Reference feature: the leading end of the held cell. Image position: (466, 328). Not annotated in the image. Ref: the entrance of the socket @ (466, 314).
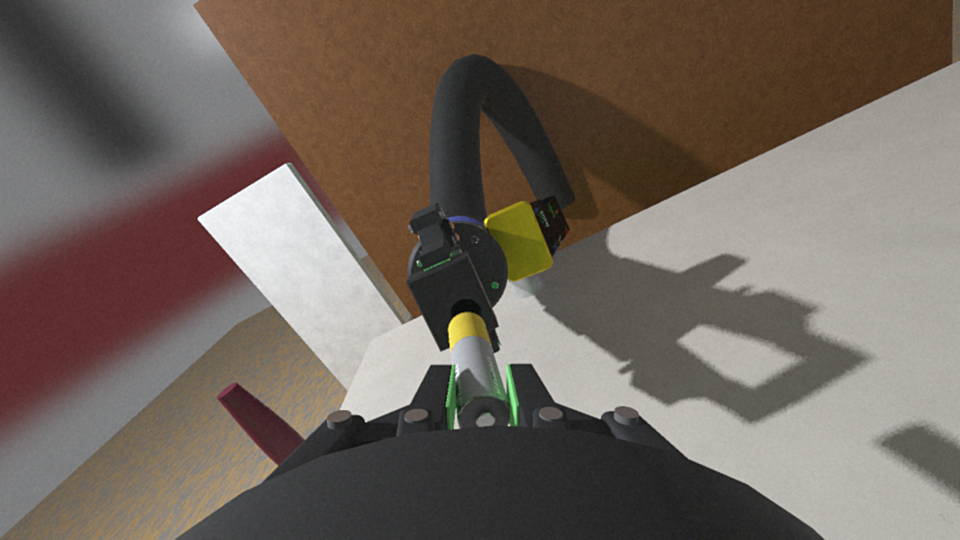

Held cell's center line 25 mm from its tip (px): (474, 364)
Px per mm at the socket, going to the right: 2.1
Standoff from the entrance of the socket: 29.0 mm
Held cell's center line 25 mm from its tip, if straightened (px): (468, 356)
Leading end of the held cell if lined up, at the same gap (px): (467, 337)
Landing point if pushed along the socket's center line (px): (466, 306)

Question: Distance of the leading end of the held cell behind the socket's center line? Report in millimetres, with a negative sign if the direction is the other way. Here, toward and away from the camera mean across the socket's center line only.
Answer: -3.7

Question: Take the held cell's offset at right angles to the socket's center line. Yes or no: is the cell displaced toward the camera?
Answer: Yes

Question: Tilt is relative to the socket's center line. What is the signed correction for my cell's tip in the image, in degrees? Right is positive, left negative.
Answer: 4.2°

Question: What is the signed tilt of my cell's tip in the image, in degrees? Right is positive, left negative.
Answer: -4.2°

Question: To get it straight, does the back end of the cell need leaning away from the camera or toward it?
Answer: Toward the camera
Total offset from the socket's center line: 3.7 mm
